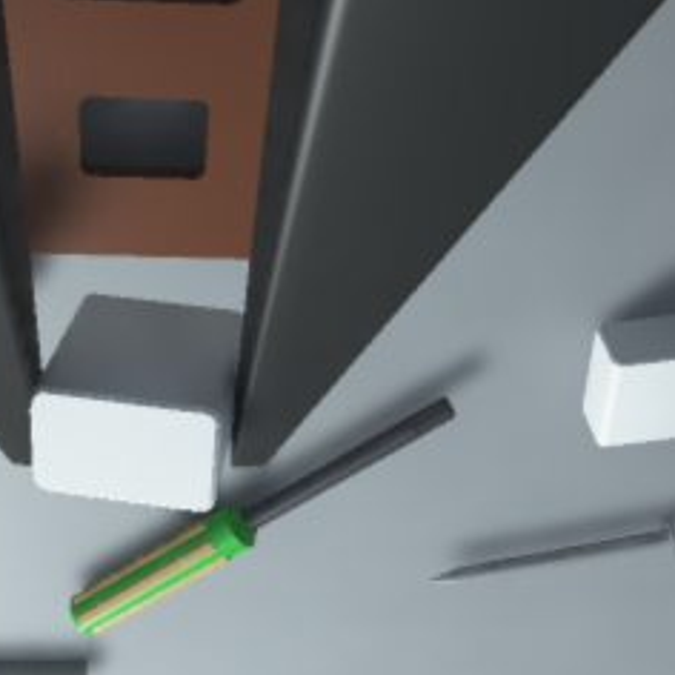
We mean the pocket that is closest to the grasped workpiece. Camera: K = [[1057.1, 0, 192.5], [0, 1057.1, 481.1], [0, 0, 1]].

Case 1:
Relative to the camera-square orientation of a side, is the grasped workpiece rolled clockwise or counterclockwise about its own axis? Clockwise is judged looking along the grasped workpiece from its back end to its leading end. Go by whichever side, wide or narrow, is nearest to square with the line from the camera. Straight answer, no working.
Counterclockwise
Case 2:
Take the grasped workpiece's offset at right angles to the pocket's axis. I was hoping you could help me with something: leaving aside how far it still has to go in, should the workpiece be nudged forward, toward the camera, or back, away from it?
back
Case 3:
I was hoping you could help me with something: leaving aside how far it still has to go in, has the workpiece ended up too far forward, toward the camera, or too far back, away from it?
forward
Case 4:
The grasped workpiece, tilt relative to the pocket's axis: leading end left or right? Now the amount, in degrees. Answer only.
11° right
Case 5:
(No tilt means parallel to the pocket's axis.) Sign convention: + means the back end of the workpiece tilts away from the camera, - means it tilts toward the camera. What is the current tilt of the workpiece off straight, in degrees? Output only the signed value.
-11
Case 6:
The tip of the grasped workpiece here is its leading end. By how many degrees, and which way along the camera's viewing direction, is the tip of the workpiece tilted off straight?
11° away from the camera
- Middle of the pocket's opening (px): (144, 139)
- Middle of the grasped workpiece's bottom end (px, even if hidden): (162, 349)
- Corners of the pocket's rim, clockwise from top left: (78, 95), (211, 100), (205, 180), (80, 175)
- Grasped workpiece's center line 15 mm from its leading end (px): (142, 402)
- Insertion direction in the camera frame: [-0.04, -0.73, 0.69]
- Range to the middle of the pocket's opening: 21.3 cm
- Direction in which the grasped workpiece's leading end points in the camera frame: [0.16, -0.58, 0.80]
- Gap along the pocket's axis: 67.5 mm
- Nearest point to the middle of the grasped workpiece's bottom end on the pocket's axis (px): (145, 369)
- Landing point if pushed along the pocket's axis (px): (156, 120)
